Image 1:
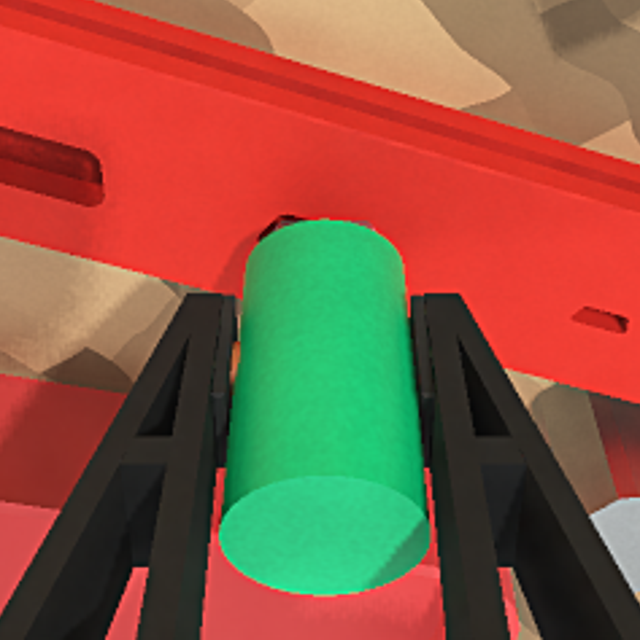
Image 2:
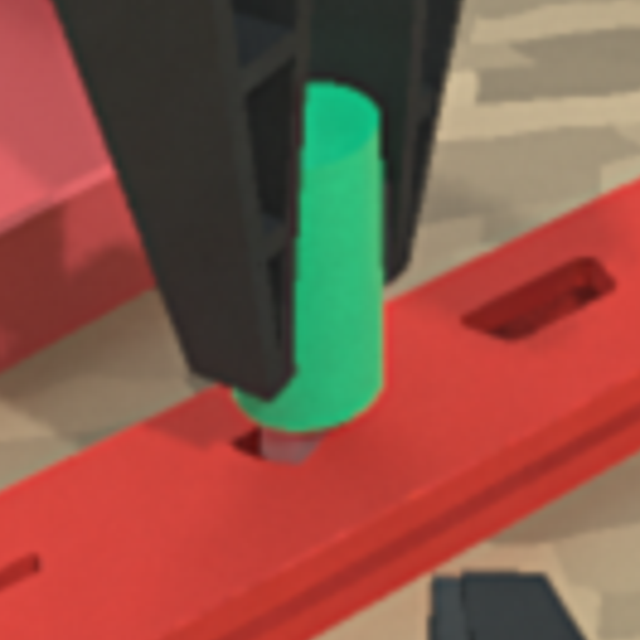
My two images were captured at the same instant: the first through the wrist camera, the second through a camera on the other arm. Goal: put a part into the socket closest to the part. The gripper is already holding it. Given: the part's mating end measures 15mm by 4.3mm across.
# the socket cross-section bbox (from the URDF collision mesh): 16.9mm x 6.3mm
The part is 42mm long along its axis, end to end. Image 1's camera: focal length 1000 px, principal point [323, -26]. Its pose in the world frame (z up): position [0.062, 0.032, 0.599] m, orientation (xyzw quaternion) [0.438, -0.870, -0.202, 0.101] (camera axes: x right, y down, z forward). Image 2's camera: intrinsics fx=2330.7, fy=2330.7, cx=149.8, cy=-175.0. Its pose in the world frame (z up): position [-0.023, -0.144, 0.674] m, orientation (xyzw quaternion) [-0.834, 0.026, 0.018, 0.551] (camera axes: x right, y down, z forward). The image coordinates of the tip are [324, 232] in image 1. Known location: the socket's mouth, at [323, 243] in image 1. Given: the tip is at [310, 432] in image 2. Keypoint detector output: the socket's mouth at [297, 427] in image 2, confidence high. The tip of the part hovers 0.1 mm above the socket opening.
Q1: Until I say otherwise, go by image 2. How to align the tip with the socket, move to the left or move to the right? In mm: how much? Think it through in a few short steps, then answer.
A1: Tip at [310, 432], socket at [297, 427]
Gap along the axis ≈ 0.1 mm
Pushed straight in, it lands at [310, 433]
Its miss has a component of 12.7 px to the right
Scale that way ≈ 8.32 px/mm
Offset = 12.7 / 8.32 = 1.5 mm
Final answer: left, 1.5 mm
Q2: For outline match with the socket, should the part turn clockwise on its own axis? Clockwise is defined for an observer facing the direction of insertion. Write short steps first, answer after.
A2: Across its tip, its midline runs from [295, 426] to [325, 438]
Matched to the socket, that would run from [299, 424] to [321, 441]
So it's rolled about 19° anticlockwise
Final answer: yes
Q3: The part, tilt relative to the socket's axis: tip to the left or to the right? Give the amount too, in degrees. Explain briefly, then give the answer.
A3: Tip at [310, 432]
30 mm back along its center line: [302, 219]
If it were straight, that would be at [302, 219]
The difference has a component of 0.0 px to the left
At about 8.71 px/mm, that's 0.0 / 8.71 = 0.0 mm
Its back end leans asin(0.0 / 30) = 0° that way
Final answer: 0°
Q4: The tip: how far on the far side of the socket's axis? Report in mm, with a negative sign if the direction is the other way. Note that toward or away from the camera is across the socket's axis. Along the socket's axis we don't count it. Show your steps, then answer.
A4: Image 2: tip at [310, 432], socket at [297, 427]
Image 1: tip at [324, 232], socket at [323, 243]
Let g be the gap along the axis, d the offset away from image 2's camera, and s the offset to the right in image 2
s ≈ 1.5 mm
In image 2 it looks -0.6 mm out along the axis: 0.79 g + 0.61 d = -0.6
In image 1 it looks 0.2 mm across the axis (right is positive): -0.84 d - 0.55 s = 0.2
Solving: g = 0.2 mm, d = -1.2 mm
Final answer: -1.2
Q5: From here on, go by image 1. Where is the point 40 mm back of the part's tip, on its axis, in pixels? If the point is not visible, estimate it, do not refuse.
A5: [325, 513]
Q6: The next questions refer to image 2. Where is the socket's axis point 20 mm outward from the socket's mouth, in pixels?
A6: [291, 288]
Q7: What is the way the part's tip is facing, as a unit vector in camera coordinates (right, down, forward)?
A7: [0.06, 0.92, 0.39]
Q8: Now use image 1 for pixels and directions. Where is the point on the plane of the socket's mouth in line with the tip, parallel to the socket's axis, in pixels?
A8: [324, 231]
